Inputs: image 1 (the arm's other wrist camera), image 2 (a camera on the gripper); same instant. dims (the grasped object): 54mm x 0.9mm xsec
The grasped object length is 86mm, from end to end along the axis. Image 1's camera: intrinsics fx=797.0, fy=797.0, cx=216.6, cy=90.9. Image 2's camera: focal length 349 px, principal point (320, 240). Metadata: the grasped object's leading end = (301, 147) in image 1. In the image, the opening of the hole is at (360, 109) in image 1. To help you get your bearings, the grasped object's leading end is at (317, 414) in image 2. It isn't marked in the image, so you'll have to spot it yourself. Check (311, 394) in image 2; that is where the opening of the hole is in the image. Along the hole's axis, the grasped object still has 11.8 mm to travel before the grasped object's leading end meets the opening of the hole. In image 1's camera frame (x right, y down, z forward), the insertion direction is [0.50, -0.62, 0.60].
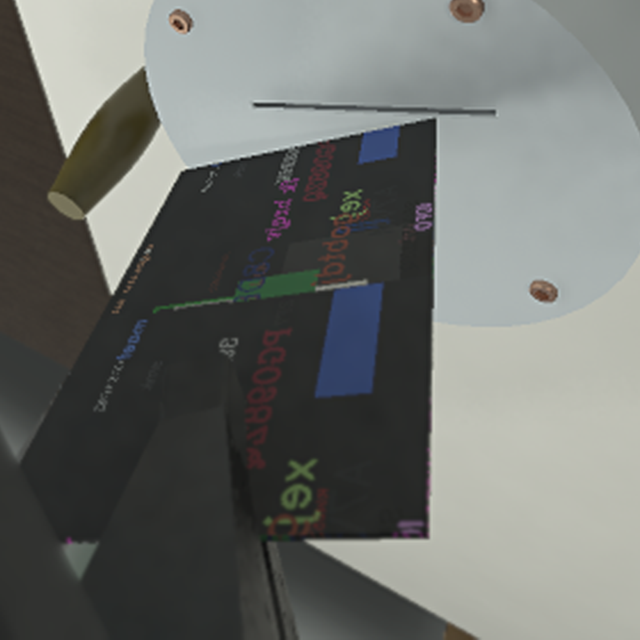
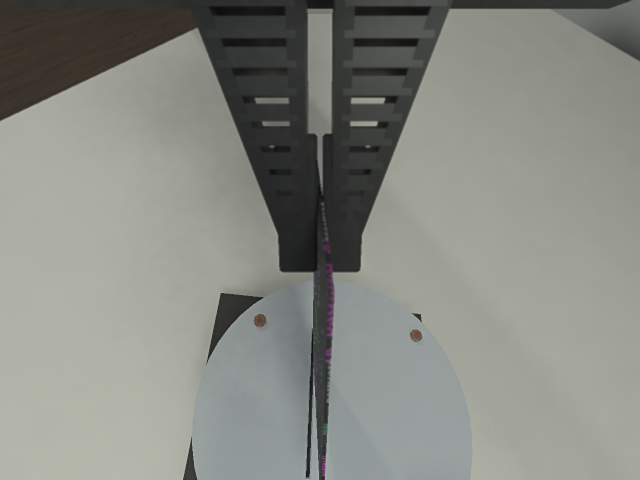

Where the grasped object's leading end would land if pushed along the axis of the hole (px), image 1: (326, 110)
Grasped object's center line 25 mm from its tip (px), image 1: (279, 217)

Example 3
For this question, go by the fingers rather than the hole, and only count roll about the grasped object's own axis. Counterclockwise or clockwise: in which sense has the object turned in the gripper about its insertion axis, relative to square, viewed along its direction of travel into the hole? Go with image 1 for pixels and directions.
Counterclockwise

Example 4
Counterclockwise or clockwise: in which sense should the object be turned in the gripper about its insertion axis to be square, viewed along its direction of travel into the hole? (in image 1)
Clockwise

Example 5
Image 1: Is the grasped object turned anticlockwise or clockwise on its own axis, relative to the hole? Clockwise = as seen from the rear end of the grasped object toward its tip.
Anticlockwise

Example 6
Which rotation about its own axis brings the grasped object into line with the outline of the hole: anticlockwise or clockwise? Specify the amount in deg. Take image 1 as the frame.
2.6° clockwise
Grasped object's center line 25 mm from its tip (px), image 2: (318, 372)
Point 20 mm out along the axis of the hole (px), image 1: (318, 176)

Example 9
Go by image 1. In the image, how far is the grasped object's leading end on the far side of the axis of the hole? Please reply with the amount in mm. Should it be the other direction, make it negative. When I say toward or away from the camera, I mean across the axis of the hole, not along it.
5.9

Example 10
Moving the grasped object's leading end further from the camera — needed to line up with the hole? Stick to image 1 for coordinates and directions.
No
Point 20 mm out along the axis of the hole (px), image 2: (321, 384)
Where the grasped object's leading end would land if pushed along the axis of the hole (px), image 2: (311, 418)

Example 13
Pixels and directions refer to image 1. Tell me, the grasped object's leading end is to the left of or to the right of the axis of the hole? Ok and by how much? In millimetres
5.9 mm left

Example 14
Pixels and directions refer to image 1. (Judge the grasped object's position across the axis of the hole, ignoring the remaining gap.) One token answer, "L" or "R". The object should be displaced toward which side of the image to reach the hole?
R

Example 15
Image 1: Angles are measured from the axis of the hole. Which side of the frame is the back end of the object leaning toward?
Right

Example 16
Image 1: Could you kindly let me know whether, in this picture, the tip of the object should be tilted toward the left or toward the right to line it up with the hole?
The tip should be tilted toward the right.

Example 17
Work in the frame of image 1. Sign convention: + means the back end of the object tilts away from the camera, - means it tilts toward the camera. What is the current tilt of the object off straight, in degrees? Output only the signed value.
-22.2
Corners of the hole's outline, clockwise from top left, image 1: (255, 103), (488, 111), (489, 117), (257, 108)
